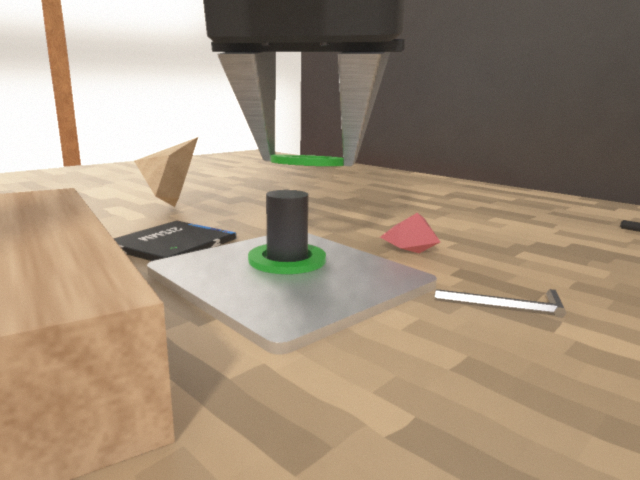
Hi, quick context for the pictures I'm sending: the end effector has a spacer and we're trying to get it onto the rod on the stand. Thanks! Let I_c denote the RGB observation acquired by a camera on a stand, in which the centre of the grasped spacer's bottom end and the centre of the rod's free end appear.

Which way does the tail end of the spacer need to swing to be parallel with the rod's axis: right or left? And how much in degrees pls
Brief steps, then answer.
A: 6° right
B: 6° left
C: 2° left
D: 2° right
Bottom at (308, 163)
10 mm back along its center line: (308, 147)
If it were straight, that would be at (308, 148)
The difference has a component of 0.5 px right
At about 1.57 px/mm, that's 0.5 / 1.57 = 0.3 mm
Its tail end leans asin(0.3 / 10) = 2° that way, so its bottom points left
Final answer: C
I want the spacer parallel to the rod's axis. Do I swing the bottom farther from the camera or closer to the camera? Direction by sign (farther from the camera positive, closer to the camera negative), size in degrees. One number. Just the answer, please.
5
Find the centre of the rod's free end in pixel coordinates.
(287, 193)
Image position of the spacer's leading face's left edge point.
(270, 162)
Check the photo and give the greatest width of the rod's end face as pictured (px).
42 px
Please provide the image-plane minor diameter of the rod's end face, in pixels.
9 px
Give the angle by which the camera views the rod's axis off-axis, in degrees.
78°
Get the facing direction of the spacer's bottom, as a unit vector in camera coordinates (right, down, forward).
[-0.05, 0.98, 0.20]
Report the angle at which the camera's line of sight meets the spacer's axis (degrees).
87°
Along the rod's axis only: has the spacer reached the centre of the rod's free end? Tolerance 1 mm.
No
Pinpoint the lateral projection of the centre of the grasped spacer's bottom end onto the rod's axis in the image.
(287, 170)
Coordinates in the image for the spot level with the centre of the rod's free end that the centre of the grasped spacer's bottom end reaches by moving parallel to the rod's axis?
(307, 185)
